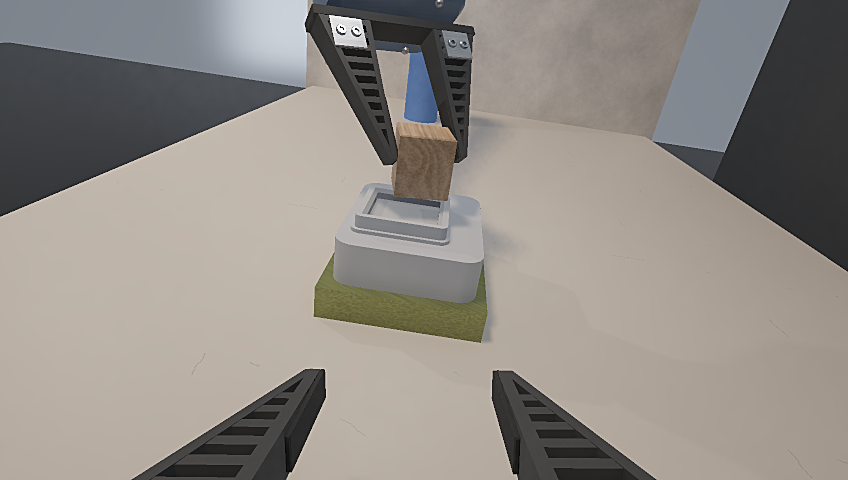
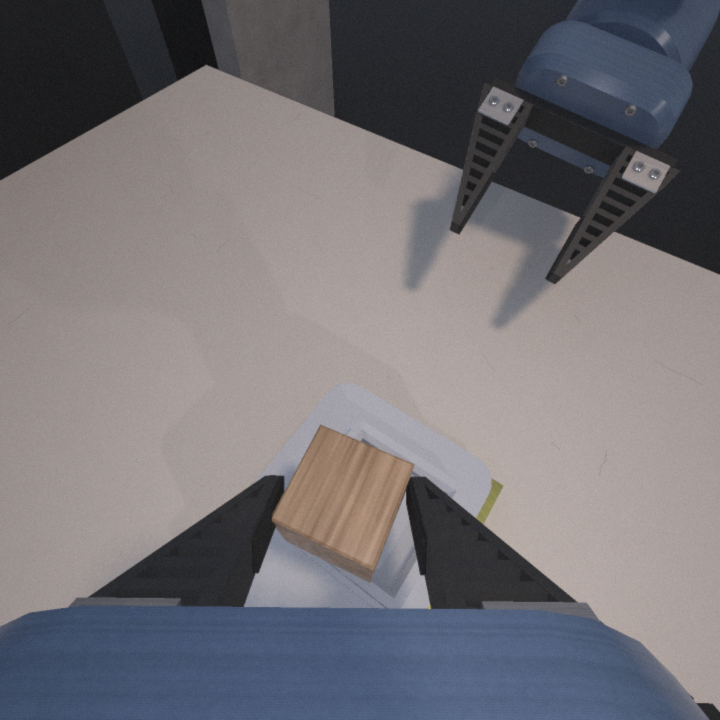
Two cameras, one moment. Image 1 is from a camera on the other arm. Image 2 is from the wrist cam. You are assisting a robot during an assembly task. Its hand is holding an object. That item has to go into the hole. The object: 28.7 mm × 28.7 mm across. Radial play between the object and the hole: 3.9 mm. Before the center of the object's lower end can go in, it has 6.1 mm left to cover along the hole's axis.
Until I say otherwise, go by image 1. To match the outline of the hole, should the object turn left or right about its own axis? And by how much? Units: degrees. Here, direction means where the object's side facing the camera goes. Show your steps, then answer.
Across its bottom, its midline runs from (393, 187) to (442, 191)
Matched to the hole, that would run from (393, 186) to (442, 193)
So it's rolled about 11° right
Final answer: left, 11°
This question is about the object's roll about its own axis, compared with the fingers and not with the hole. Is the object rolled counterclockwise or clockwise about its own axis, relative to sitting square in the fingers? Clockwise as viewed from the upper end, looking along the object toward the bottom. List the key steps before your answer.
Across its bottom, its midline runs from (393, 187) to (442, 191)
Square in the fingers, that would run from (396, 191) to (439, 188)
So it's rolled about 24° clockwise
Final answer: clockwise
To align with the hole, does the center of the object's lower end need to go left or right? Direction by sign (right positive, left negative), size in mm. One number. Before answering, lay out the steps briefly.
Bottom at (418, 189), hole at (406, 205)
Gap along the axis ≈ 6.1 mm
Pushed straight in, it lands at (416, 200)
Its miss has a component of 9.8 px right
Scale that way ≈ 1.83 px/mm
Offset = 9.8 / 1.83 = 5.4 mm
Final answer: -5.4
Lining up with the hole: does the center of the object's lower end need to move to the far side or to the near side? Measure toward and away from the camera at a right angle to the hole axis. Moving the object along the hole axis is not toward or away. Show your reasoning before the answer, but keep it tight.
Image 1: bottom at (418, 189), hole at (406, 205)
Image 2: bottom at (347, 518), hole at (376, 505)
Let g be the gap along the axis, d the offset away from image 1's camera, and s the offset to the right in image 1
s ≈ 5.4 mm
In image 1 it looks 9.2 mm out along the axis: 0.93 g + 0.37 d = 9.2
In image 2 it looks -5.1 mm out along the axis: 0.24 g - 0.89 d + 0.39 s = -5.1
Solving: g = 6.0 mm, d = 9.7 mm
Final answer: near side
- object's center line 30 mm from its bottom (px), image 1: (425, 135)
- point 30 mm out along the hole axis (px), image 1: (413, 150)
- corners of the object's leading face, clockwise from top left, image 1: (392, 179), (439, 183), (446, 200), (394, 196)
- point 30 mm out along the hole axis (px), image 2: (379, 479)
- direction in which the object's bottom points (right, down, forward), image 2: [0.00, 0.52, 0.85]
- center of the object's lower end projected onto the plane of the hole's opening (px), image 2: (347, 522)
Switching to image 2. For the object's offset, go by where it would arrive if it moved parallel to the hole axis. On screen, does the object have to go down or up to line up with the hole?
Up
